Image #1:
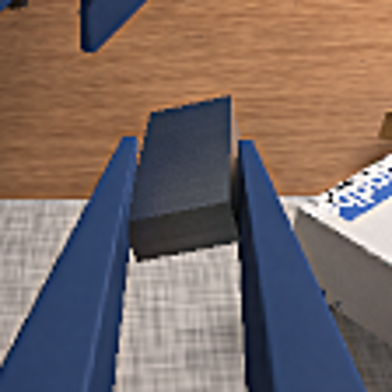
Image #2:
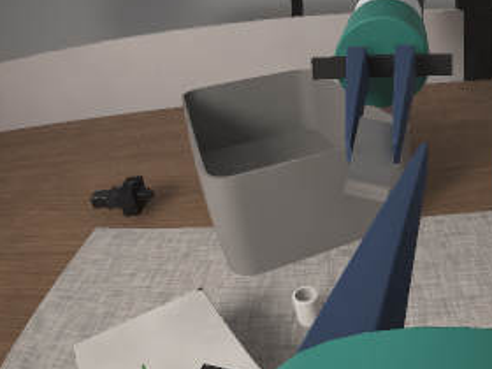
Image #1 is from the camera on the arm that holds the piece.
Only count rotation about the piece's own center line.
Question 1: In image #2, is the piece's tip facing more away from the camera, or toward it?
toward

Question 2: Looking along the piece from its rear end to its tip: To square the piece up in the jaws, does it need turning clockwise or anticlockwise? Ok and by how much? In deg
clockwise, 16 degrees

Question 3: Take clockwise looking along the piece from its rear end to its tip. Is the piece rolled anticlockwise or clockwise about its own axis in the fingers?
anticlockwise
